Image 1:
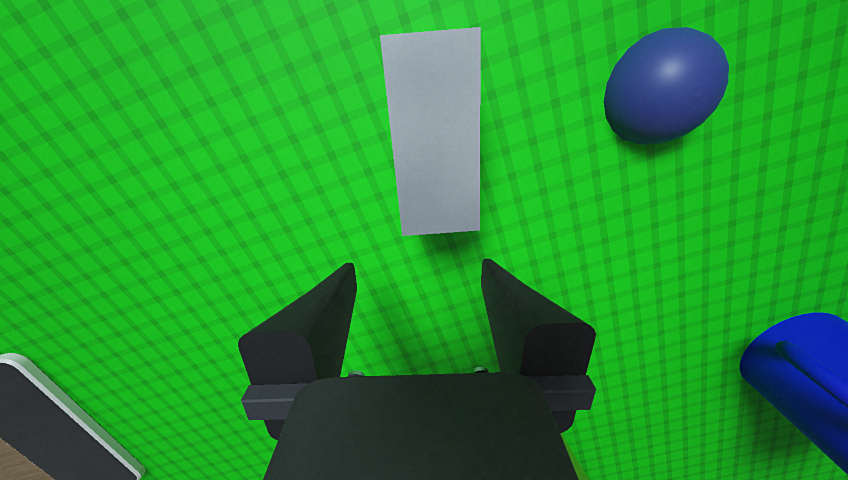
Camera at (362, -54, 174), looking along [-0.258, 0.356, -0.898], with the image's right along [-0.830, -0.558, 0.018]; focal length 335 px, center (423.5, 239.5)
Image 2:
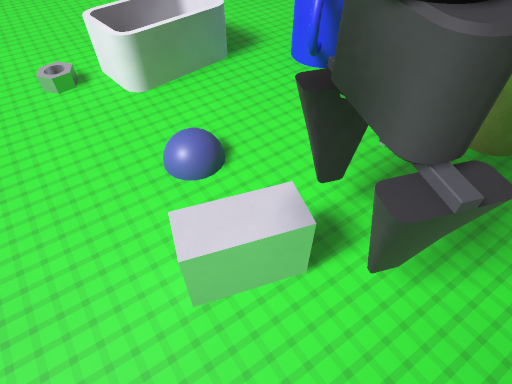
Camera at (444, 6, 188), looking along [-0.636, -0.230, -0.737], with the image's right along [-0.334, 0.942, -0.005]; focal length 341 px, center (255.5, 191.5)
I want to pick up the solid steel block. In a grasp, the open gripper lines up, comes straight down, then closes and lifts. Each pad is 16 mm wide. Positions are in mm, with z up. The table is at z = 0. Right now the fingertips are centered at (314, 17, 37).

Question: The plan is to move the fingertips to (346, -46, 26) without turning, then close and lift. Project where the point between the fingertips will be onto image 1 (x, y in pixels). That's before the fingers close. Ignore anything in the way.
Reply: (437, 117)

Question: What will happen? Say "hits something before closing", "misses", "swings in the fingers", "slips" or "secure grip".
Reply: secure grip
